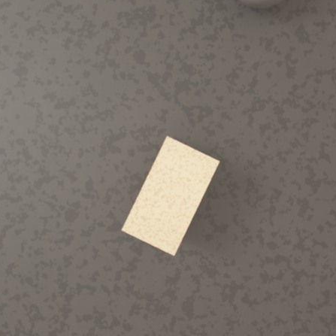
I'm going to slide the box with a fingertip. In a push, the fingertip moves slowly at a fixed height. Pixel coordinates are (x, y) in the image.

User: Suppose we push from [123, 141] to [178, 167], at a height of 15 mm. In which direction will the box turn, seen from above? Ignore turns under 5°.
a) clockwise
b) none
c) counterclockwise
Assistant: a
